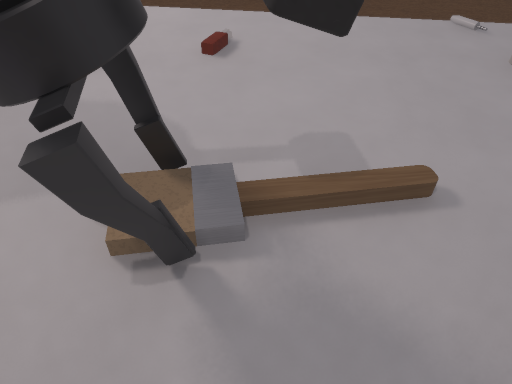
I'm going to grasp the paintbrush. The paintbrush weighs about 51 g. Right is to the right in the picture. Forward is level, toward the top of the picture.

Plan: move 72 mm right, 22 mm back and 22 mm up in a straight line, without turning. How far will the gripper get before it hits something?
About 19 mm
